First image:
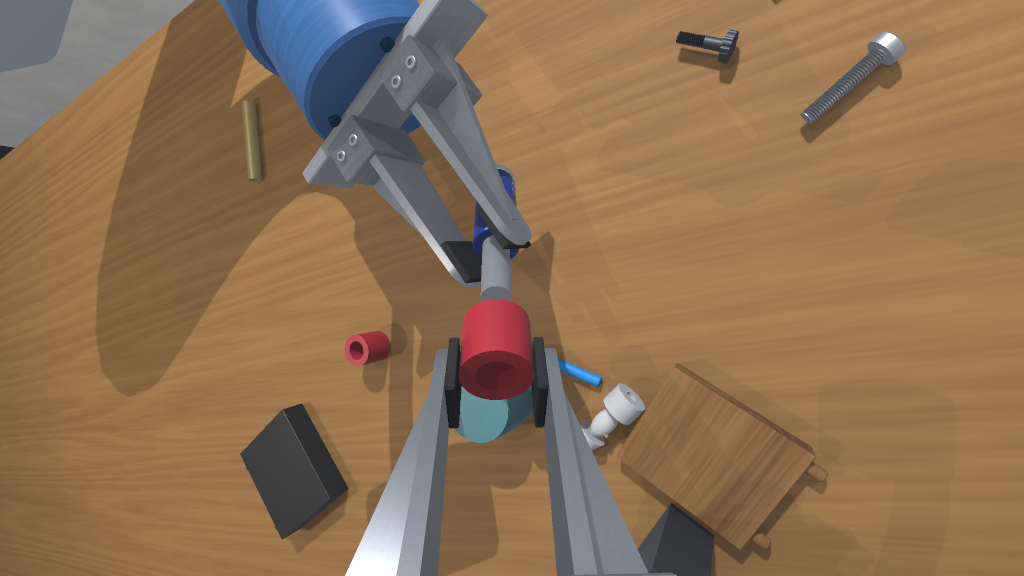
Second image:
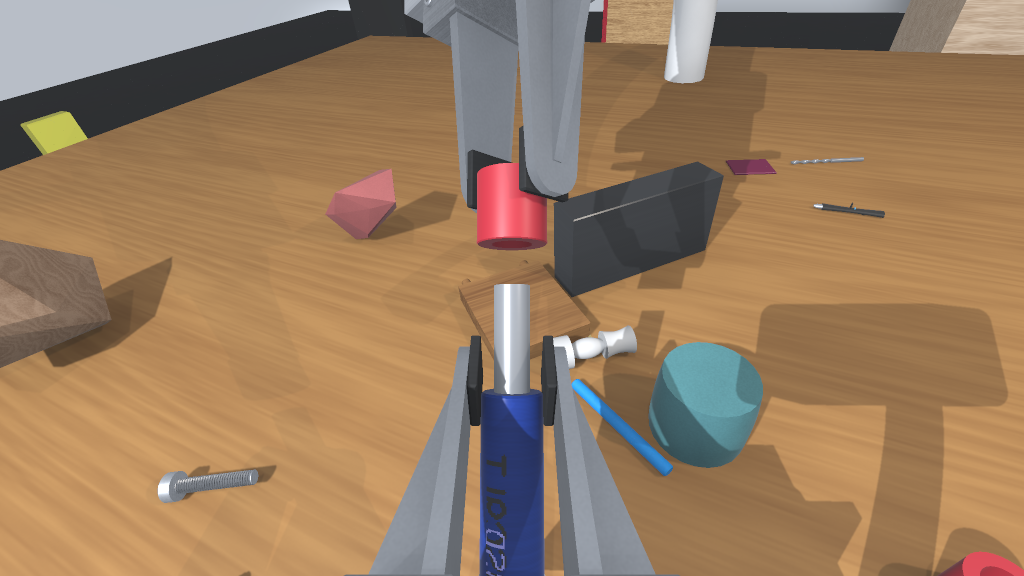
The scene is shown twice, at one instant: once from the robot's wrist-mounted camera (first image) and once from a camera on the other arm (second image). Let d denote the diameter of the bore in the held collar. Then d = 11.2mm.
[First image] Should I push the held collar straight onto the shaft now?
Yes. It's lined up and straight, so push it straight on.
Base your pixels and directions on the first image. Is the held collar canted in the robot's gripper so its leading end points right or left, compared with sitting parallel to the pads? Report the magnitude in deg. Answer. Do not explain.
0°
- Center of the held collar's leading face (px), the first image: (496, 323)
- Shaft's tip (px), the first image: (496, 298)
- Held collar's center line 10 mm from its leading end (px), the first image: (496, 349)
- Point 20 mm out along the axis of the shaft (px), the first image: (496, 347)
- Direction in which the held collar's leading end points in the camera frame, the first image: [-0.03, -0.63, 0.77]
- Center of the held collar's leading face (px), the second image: (511, 244)
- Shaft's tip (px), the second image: (511, 285)
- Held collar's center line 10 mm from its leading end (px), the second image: (511, 208)
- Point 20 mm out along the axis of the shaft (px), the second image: (511, 211)
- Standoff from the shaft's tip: 0.0110 m
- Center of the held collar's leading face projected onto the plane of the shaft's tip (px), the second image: (511, 285)
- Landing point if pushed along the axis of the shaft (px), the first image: (496, 298)
